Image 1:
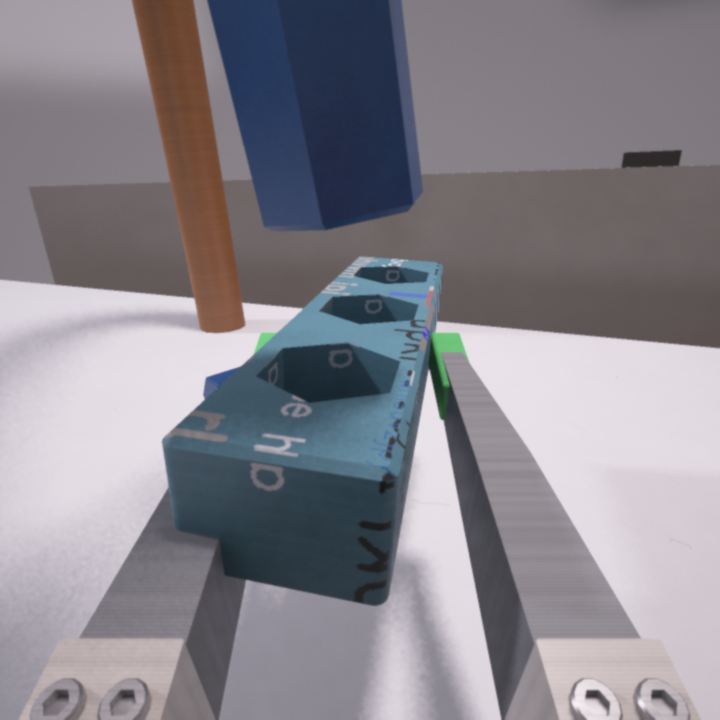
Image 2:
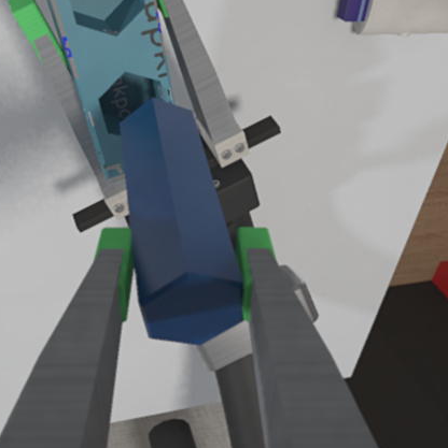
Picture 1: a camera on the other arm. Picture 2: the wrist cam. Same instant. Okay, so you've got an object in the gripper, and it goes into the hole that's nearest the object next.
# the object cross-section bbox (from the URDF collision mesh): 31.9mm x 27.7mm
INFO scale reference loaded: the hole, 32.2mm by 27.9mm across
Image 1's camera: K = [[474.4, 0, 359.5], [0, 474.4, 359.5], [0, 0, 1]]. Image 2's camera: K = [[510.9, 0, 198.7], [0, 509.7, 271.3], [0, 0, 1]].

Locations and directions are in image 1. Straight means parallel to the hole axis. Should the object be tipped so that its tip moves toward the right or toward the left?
Its tip should move toward the left.
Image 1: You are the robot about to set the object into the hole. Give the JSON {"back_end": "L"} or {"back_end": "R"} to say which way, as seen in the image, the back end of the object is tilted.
{"back_end": "L"}
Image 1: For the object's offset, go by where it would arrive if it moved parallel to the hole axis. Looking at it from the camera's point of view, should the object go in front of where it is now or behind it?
front
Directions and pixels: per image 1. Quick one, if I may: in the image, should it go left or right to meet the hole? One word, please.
left
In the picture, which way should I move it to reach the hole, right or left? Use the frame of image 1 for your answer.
left
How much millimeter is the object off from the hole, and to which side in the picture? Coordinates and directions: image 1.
2.6 mm to the right
